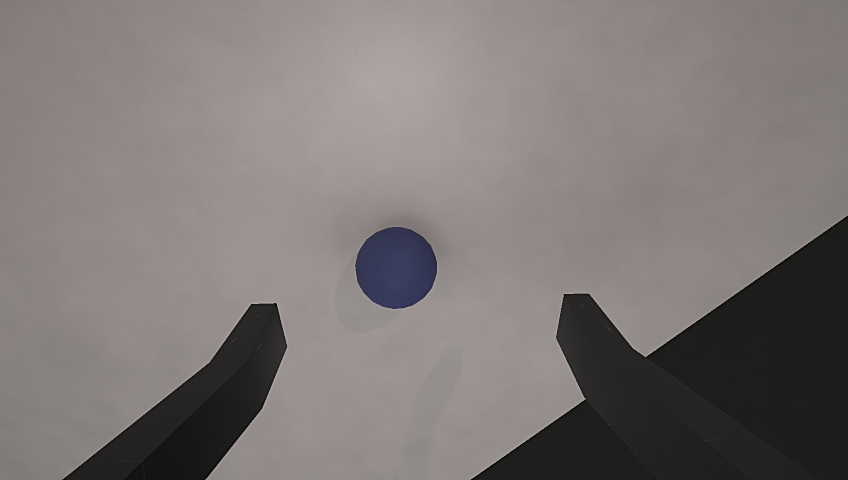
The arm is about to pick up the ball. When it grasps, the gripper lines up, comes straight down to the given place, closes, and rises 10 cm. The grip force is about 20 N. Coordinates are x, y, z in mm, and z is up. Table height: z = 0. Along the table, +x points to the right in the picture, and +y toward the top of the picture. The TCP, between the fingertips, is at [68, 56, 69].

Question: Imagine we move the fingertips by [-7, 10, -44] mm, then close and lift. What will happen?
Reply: It's held firmly, and lifts cleanly.

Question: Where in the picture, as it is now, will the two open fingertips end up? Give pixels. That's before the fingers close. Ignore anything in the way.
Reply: [290, 249] and [517, 243]

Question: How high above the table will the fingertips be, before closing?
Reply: 25 mm
